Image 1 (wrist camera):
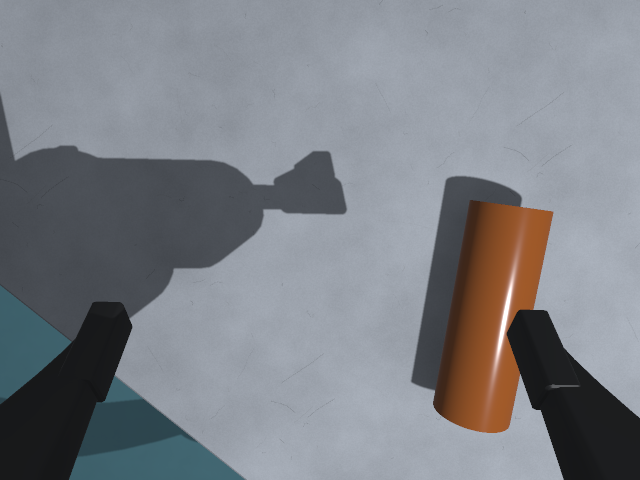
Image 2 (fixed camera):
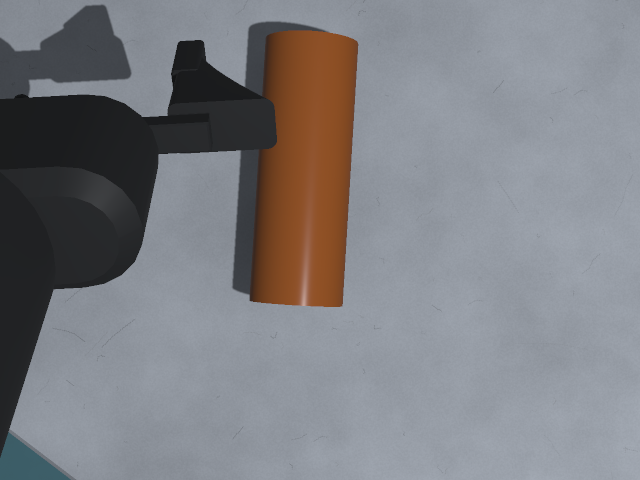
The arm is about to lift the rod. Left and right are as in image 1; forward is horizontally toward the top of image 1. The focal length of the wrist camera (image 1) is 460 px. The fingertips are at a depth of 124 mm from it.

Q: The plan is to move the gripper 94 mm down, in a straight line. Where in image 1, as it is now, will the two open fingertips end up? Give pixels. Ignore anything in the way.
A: [210, 255] and [427, 260]

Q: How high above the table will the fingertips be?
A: 30 mm

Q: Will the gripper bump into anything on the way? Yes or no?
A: No

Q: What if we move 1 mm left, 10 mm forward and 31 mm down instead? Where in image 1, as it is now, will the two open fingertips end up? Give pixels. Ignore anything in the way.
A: [161, 257] and [470, 263]
